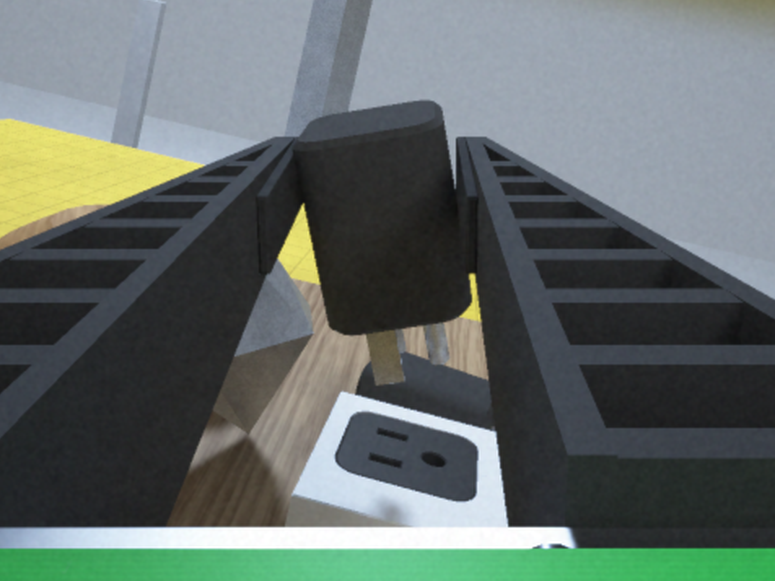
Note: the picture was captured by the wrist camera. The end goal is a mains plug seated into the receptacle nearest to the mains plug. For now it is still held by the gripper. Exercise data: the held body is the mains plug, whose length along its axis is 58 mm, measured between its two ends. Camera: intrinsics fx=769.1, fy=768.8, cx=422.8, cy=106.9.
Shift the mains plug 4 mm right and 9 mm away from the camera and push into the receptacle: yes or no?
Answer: No. Swing the mains plug's upper end 21.3° right and 9.9° away from the camera, pivoting on its tip. Roll it 5.0° clockwise, as seen from its upper end. Then make that move, and slide it straight in.

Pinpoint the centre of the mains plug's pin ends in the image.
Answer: (414, 364)

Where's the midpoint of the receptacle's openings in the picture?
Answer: (409, 452)

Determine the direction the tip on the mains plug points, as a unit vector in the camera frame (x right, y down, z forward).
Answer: [0.16, 0.97, 0.19]

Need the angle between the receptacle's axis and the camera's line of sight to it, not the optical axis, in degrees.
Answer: 62.4°

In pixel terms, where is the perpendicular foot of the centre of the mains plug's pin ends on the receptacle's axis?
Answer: (432, 354)

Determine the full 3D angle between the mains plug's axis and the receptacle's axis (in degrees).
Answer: 23.4°
